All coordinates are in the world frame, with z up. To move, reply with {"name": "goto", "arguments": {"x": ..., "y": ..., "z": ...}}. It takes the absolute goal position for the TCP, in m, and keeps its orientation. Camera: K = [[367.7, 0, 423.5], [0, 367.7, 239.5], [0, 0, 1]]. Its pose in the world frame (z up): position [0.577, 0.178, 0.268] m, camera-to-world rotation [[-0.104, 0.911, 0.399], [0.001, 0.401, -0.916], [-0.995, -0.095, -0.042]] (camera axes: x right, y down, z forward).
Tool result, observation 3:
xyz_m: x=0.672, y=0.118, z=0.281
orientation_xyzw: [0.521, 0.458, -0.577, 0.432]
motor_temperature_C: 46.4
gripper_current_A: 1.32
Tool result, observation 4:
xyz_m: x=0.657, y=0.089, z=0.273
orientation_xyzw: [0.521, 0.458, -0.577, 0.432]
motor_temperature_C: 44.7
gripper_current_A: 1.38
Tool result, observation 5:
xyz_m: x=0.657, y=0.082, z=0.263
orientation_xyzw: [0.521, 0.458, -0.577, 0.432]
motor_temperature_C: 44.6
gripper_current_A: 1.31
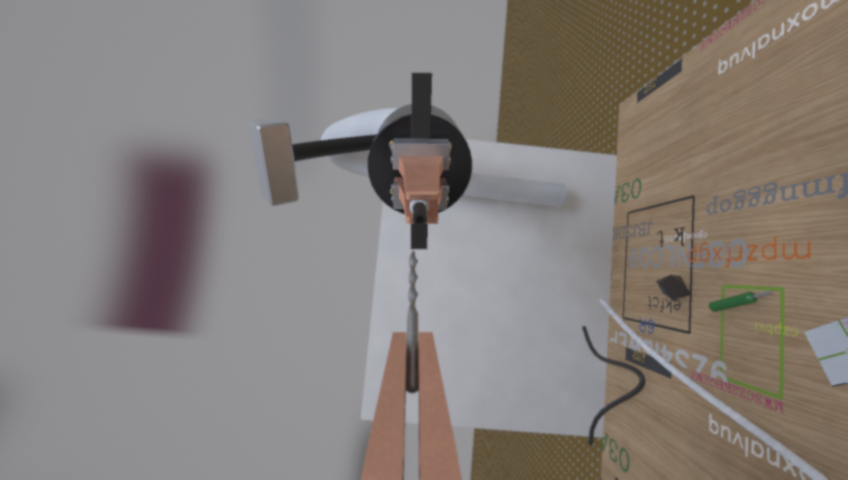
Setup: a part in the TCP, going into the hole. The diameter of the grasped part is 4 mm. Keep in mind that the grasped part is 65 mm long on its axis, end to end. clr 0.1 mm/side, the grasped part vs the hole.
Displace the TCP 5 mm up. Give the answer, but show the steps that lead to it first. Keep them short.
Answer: Now at x=0.657, y=0.082, z=0.263
Move by x=0.000, y=0.000, z=0.005
x: 0.657 + 0.000 = 0.657
y: 0.082 + 0.000 = 0.082
z: 0.263 + 0.005 = 0.268
=> {"name": "goto", "arguments": {"x": 0.657, "y": 0.082, "z": 0.268}}
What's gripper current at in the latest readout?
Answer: 1.31 A
